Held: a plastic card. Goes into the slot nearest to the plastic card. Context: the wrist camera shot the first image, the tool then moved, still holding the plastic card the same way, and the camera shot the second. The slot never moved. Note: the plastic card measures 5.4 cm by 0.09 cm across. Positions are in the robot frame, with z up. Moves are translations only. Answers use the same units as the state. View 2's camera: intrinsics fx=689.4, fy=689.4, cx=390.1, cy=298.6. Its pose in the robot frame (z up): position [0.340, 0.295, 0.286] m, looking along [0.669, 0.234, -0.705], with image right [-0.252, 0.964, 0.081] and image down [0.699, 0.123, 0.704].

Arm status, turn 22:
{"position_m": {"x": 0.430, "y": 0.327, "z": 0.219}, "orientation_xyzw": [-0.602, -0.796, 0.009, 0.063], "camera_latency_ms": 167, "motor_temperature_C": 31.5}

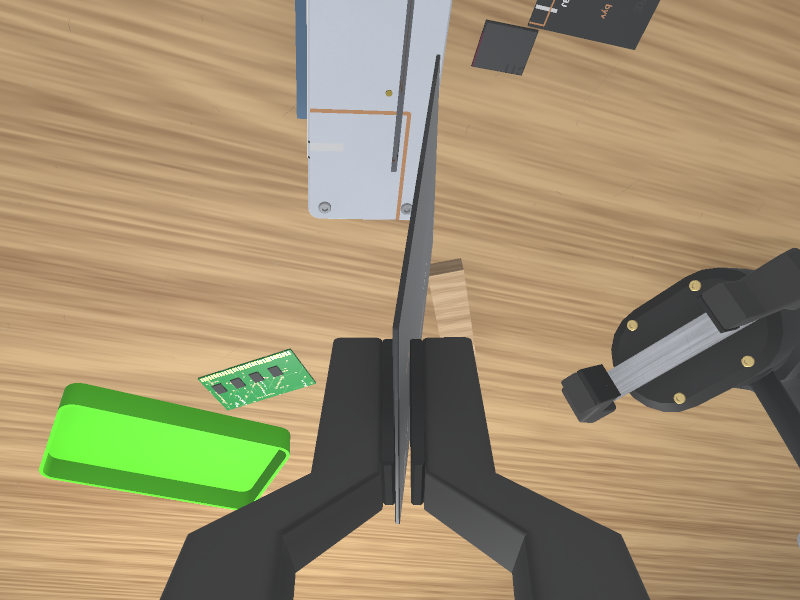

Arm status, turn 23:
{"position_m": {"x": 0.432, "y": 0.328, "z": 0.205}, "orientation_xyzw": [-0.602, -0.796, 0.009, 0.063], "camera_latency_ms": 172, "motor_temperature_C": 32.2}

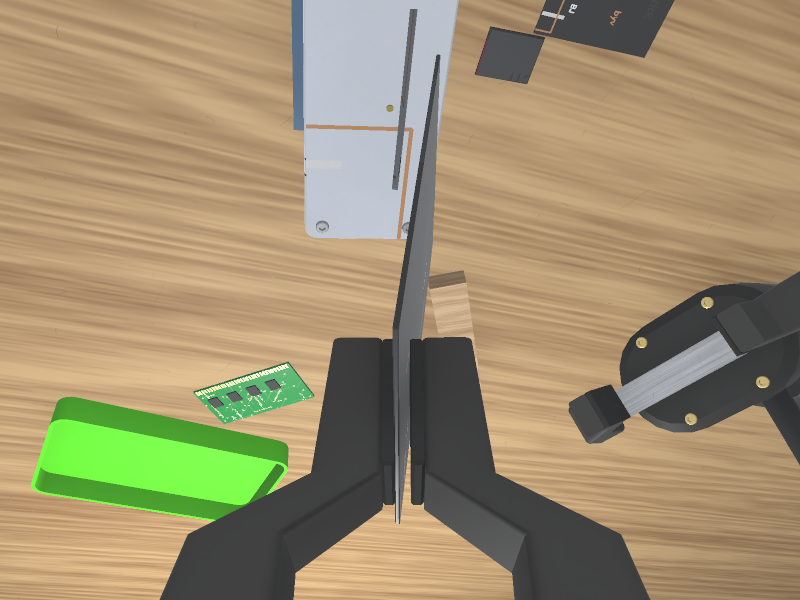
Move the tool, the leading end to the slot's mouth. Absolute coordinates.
{"x": 0.433, "y": 0.323, "z": 0.180}
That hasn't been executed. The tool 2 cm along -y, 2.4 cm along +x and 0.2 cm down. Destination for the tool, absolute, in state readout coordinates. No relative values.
{"x": 0.456, "y": 0.308, "z": 0.203}
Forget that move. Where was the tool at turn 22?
{"x": 0.430, "y": 0.327, "z": 0.219}
